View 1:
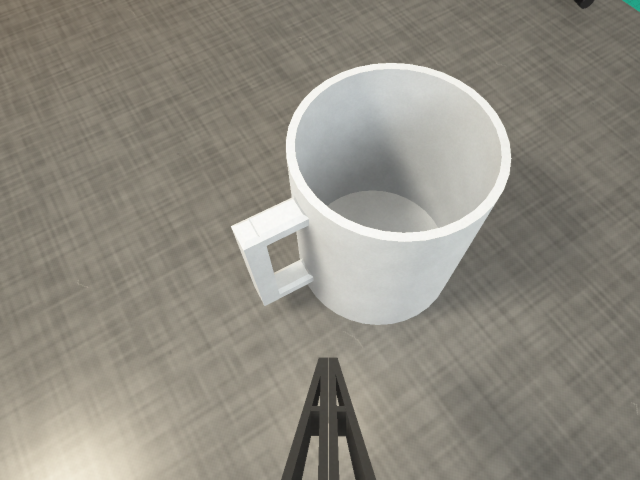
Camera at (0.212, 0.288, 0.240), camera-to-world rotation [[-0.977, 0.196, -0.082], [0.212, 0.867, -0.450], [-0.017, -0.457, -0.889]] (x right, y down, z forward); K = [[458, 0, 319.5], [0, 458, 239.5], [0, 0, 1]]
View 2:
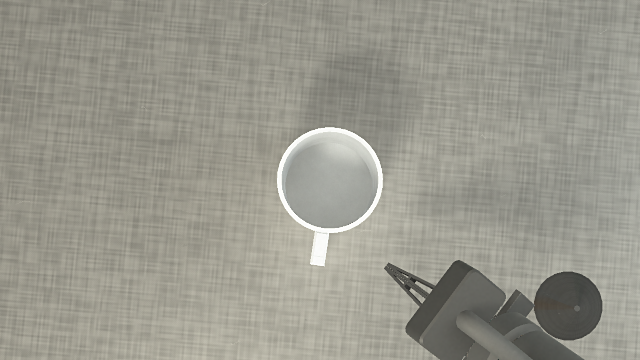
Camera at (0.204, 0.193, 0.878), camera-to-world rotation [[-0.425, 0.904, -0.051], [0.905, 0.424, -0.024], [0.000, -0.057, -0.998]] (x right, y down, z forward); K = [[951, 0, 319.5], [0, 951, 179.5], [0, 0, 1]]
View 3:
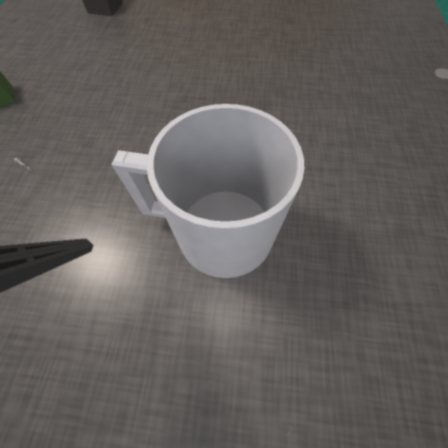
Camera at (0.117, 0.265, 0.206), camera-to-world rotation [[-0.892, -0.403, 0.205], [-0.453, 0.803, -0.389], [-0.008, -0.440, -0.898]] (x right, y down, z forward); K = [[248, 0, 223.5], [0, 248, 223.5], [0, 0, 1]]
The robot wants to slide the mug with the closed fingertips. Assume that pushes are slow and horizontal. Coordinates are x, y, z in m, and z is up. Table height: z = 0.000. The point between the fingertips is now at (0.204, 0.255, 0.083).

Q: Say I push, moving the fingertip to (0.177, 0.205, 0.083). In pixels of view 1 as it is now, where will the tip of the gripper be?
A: (368, 222)

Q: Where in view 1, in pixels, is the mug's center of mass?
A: (371, 220)

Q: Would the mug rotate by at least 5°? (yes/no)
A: no

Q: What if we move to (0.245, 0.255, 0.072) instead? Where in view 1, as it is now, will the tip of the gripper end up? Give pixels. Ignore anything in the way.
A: (216, 395)

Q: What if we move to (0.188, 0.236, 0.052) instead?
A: (356, 324)

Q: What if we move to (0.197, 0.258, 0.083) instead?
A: (351, 367)

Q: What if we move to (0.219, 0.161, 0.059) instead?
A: (255, 185)
